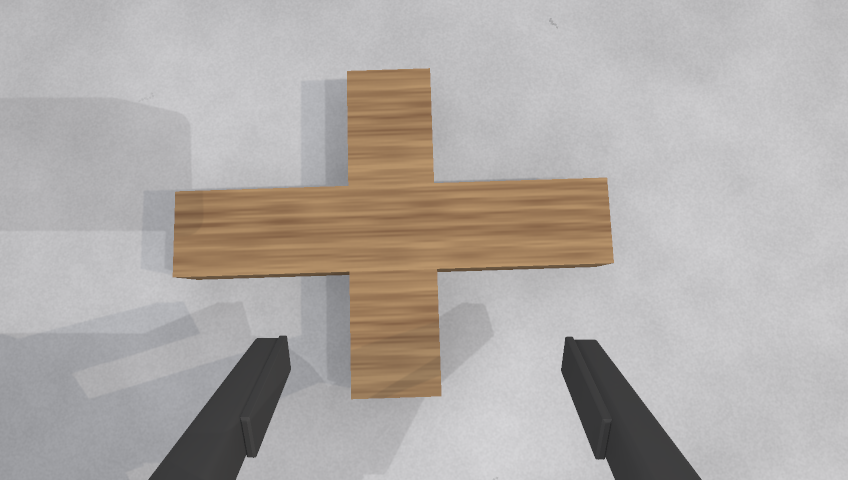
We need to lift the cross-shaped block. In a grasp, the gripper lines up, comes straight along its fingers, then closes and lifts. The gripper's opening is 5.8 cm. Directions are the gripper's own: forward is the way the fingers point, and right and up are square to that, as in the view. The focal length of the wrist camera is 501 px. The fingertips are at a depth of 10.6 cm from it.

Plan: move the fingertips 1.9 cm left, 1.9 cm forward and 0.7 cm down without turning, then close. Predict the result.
It's held firmly, and lifts cleanly.
